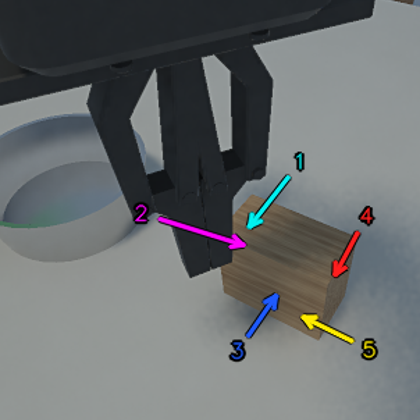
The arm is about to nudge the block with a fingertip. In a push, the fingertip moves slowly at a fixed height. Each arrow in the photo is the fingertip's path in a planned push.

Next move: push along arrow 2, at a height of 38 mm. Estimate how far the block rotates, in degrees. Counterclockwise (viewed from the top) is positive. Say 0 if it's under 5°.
0
